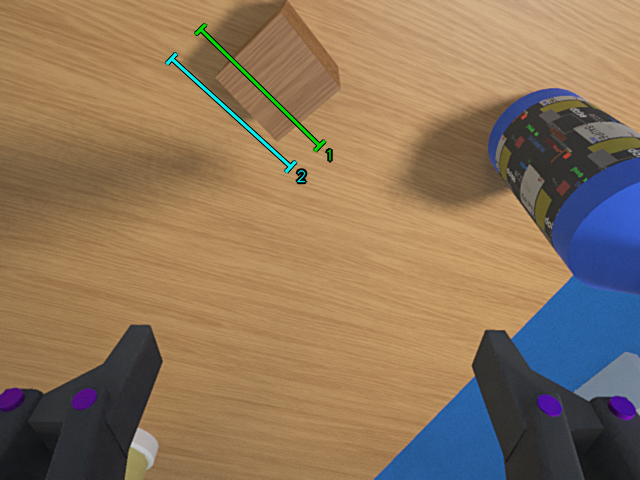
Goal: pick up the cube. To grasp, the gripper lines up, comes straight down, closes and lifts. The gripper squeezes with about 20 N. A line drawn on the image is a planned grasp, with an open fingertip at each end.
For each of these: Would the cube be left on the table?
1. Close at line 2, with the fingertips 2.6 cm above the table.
Yes.
